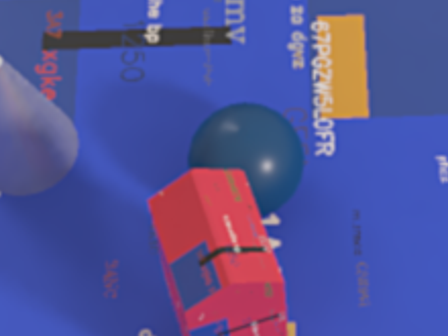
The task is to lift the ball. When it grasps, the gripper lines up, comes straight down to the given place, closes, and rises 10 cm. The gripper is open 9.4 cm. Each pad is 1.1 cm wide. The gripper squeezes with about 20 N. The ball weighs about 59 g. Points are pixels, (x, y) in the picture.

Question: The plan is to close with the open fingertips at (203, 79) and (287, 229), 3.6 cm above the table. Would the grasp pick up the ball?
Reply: Yes
